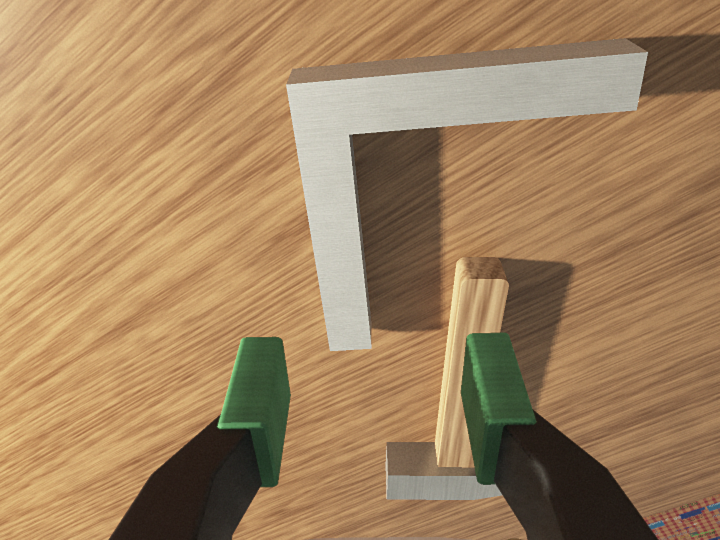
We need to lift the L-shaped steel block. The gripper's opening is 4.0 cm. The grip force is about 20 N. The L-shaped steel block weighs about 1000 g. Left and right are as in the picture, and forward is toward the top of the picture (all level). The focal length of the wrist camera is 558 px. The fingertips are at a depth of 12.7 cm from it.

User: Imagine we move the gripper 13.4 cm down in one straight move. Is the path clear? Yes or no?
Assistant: No
